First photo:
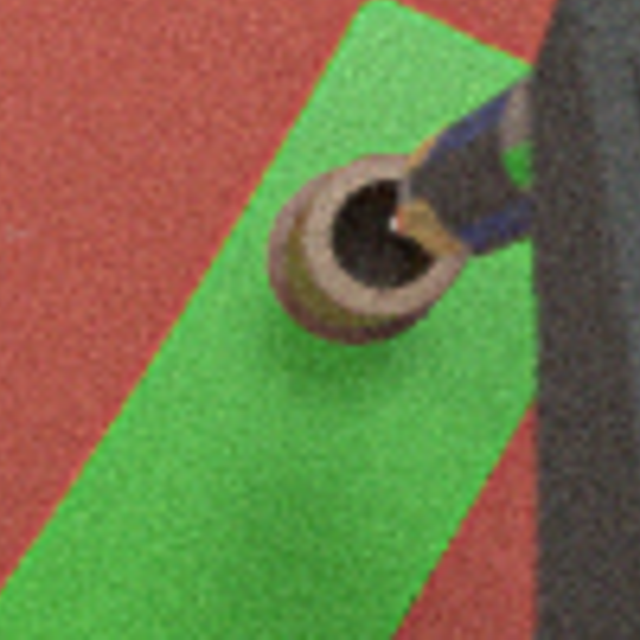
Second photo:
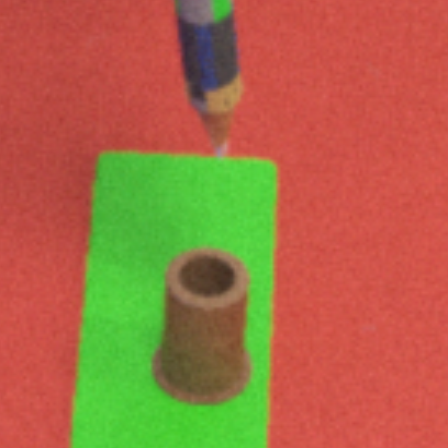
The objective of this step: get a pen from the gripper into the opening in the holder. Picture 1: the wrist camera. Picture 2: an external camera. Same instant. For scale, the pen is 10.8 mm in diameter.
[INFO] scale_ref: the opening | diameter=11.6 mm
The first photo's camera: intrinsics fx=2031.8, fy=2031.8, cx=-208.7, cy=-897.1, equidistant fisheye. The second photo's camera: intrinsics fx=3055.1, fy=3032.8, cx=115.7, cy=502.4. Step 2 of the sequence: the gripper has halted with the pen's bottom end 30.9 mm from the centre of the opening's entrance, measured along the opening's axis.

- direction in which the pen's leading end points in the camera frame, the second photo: [0.10, 0.55, 0.83]
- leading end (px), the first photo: [399, 226]
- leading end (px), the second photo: [221, 156]
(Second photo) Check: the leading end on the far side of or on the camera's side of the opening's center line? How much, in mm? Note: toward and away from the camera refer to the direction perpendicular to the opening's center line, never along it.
far side, 2.8 mm
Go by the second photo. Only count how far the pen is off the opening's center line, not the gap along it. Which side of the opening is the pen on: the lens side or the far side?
the far side
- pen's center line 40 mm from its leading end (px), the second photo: [205, 17]
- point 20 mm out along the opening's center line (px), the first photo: [412, 216]
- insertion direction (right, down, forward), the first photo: [0.16, 0.59, 0.79]
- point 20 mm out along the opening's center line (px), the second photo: [211, 206]
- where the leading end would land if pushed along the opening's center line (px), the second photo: [214, 266]
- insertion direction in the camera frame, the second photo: [-0.02, 0.64, 0.77]
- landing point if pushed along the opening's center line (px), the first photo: [362, 252]
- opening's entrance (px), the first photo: [387, 234]
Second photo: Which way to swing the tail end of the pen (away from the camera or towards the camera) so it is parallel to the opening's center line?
away
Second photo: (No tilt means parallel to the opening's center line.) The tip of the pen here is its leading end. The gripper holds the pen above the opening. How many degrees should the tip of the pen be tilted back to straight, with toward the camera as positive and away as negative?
+7°
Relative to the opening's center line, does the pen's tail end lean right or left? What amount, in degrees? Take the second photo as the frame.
left, 6°
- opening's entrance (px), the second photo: [207, 276]
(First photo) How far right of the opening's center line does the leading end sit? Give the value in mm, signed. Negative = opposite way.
-2.7
